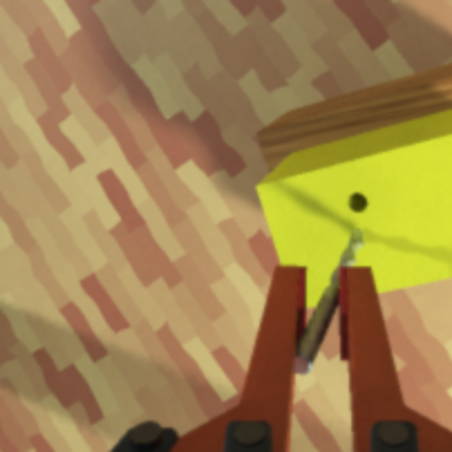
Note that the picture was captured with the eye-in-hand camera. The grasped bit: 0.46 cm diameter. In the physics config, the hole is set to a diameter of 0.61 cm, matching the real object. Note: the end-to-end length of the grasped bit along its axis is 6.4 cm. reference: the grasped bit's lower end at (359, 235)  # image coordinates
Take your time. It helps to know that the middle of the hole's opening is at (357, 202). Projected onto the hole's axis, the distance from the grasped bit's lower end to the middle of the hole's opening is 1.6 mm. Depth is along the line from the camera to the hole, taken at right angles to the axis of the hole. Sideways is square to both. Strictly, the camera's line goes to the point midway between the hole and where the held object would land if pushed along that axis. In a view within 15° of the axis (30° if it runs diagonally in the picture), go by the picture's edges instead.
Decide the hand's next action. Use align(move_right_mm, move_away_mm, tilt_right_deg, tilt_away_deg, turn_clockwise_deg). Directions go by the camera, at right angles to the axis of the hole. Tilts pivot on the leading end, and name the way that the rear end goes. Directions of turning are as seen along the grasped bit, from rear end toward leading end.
align(-4.7, -8.1, 0, 0, 0)
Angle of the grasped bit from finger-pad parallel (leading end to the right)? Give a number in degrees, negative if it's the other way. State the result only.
14
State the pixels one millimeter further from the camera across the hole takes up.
3.2
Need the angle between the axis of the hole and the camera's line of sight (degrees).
23°
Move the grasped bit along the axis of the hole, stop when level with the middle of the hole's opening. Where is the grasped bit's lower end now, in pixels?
(360, 233)
